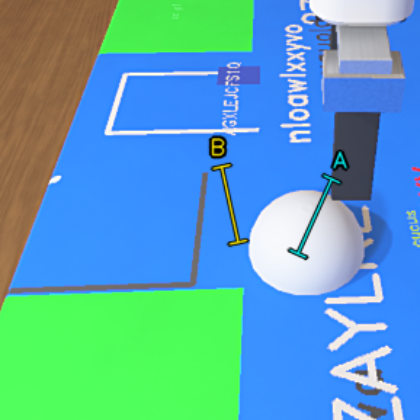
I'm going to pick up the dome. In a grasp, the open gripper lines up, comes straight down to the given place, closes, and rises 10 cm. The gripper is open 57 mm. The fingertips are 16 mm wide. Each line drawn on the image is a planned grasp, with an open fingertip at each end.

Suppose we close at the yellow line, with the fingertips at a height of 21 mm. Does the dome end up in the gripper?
No
